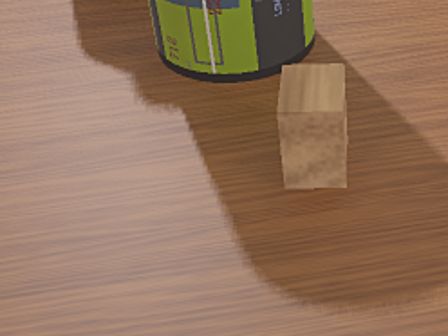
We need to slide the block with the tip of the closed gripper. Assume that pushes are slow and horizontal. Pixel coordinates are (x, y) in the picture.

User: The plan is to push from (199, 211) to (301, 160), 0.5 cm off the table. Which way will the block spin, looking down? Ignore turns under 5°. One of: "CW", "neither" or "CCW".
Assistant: CCW
